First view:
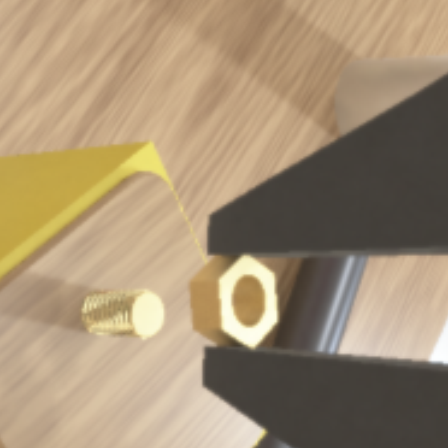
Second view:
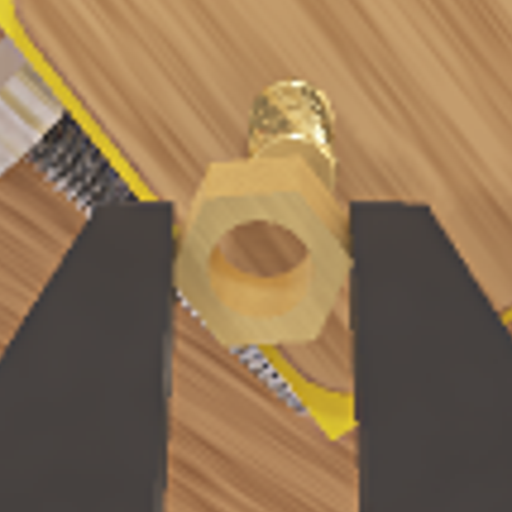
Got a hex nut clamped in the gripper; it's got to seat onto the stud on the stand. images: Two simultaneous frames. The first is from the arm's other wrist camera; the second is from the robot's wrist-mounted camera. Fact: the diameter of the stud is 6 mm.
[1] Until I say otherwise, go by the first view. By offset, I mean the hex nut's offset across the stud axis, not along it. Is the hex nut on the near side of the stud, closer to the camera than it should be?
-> No

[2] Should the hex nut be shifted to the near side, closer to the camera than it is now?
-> Yes

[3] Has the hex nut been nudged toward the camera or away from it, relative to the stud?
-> Away from it

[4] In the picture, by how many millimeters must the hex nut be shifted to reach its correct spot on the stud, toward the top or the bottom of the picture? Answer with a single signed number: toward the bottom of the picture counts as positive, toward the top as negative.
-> +2 mm

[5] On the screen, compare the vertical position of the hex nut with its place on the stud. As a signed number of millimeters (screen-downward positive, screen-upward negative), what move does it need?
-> +2 mm

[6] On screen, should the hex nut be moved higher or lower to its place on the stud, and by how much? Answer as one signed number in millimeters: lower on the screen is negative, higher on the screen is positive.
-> -2 mm
